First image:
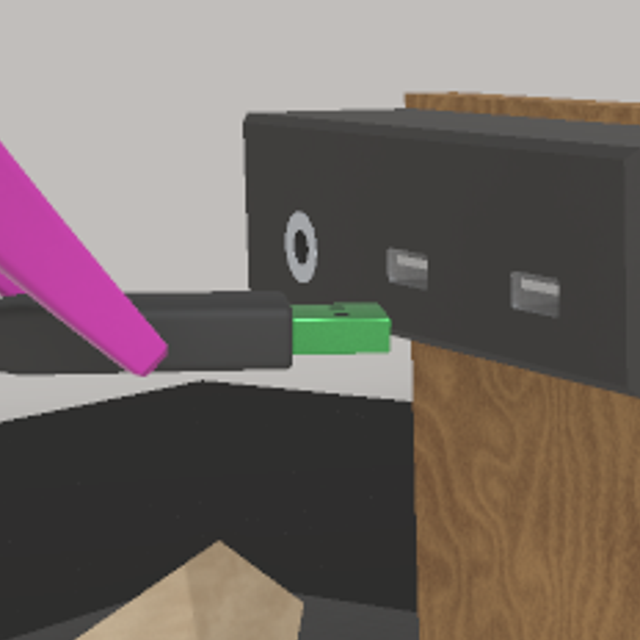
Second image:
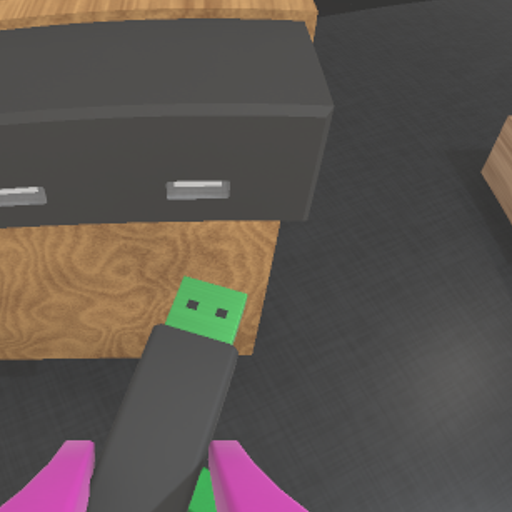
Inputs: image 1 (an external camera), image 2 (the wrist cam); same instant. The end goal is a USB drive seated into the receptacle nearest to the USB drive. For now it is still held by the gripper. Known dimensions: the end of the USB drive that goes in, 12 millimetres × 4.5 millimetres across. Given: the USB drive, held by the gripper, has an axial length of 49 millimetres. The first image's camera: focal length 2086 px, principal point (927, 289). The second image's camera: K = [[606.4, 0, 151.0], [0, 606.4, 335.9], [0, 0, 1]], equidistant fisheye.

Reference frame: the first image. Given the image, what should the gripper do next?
Swing the USB drive's tail end 5 degrees toward the bottom of the picture and 19 degrees nearer to the camera, pivoting on its leading end. Twist it 2 degrees anticlockwise, as seen from its tail end. Shift the USB drive 2.6 mm toward the top of the picture and 1.7 mm further from the camera. Then push it straight in.
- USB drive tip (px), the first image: (385, 327)
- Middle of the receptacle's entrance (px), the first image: (534, 293)
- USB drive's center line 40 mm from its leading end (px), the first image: (47, 333)
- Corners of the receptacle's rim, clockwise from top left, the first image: (510, 270), (558, 279), (559, 318), (511, 308)
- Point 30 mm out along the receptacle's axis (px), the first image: (326, 313)
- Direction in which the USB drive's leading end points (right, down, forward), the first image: [0.93, -0.01, 0.37]
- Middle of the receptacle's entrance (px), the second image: (198, 190)
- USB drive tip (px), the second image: (214, 291)
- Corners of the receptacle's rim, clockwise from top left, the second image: (166, 181), (230, 180), (228, 198), (166, 199)
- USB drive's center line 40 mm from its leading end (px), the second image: (139, 495)
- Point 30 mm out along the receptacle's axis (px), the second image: (205, 317)
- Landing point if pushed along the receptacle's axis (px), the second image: (207, 197)
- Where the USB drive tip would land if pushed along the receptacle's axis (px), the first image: (542, 312)

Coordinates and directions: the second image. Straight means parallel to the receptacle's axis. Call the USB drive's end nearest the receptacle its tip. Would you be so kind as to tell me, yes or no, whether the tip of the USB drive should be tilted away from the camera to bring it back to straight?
No

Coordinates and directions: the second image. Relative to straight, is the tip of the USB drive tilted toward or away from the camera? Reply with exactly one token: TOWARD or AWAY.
AWAY

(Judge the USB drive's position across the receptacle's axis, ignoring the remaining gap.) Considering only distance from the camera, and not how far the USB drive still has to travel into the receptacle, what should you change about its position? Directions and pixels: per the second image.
Move it closer to the camera

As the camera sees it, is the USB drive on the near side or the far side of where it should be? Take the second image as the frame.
the far side
